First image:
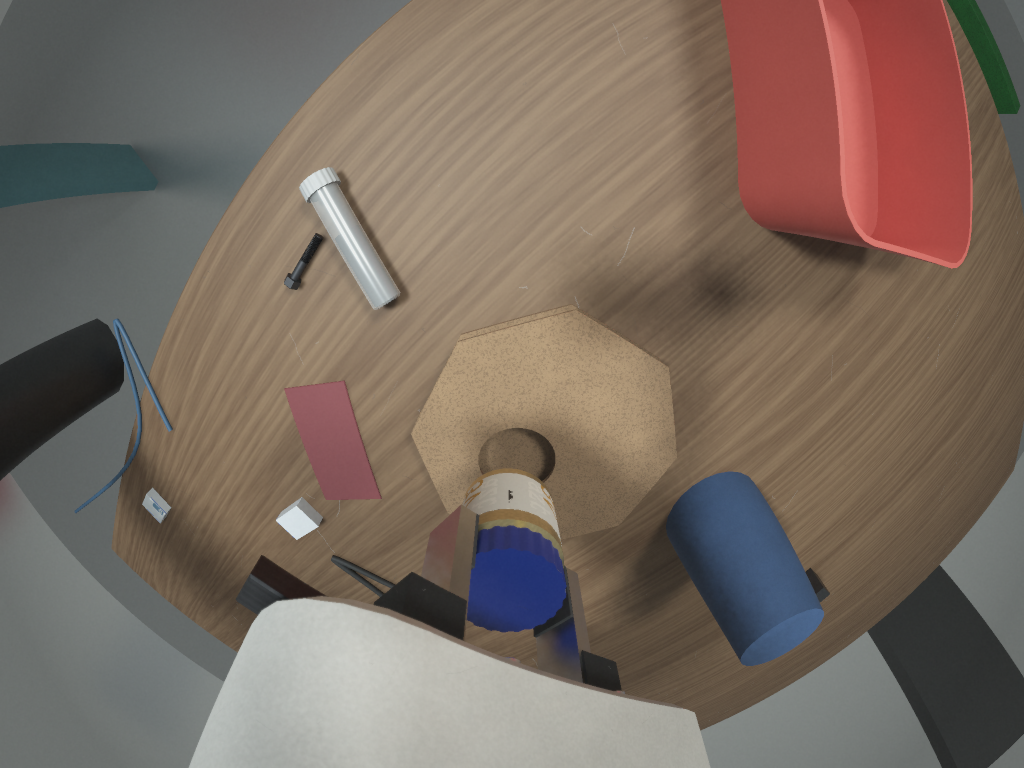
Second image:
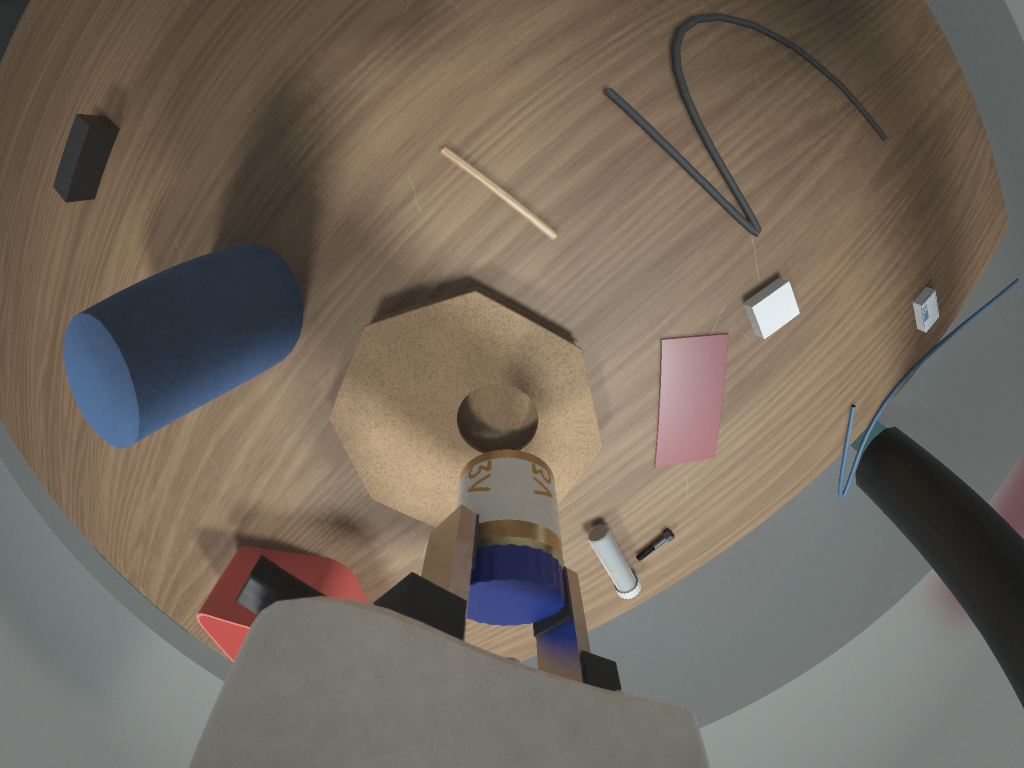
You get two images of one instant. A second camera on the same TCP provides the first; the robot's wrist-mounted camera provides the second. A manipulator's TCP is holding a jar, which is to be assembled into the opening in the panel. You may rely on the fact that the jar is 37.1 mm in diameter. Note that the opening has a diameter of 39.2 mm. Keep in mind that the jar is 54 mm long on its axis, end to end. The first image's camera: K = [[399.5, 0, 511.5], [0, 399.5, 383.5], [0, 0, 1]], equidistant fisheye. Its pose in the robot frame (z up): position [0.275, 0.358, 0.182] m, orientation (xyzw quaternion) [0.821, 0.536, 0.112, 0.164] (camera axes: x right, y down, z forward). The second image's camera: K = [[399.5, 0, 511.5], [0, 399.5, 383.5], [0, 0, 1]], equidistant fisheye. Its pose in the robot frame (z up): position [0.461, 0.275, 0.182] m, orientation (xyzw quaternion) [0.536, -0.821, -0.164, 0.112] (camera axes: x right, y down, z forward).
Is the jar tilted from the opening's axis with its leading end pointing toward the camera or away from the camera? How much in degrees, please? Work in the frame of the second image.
11 deg toward

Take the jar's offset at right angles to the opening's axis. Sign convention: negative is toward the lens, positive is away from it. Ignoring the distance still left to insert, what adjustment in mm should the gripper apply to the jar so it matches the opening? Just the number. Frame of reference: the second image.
-4.4

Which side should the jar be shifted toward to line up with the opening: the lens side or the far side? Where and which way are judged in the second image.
the lens side

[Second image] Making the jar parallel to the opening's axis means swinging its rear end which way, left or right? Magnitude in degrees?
1 deg left
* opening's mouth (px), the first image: [517, 461]
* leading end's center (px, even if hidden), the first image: [508, 506]
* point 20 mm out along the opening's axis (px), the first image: [517, 485]
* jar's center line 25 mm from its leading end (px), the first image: [507, 540]
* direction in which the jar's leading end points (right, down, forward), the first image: [0.00, -0.21, 0.98]
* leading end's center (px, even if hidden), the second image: [506, 480]
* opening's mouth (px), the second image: [497, 421]
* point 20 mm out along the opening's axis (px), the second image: [496, 443]
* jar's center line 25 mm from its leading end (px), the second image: [507, 531]
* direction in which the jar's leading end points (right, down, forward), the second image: [-0.01, -0.55, 0.83]
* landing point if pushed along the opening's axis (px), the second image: [507, 429]
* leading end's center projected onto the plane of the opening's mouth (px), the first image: [508, 454]
